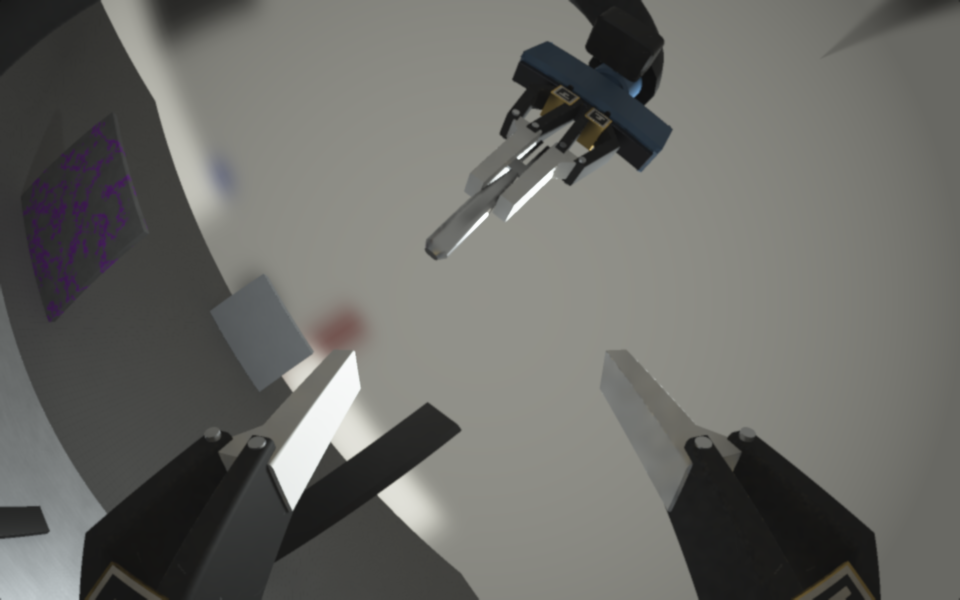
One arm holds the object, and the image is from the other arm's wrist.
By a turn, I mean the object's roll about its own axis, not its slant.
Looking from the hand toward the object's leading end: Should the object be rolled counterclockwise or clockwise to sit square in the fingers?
Clockwise
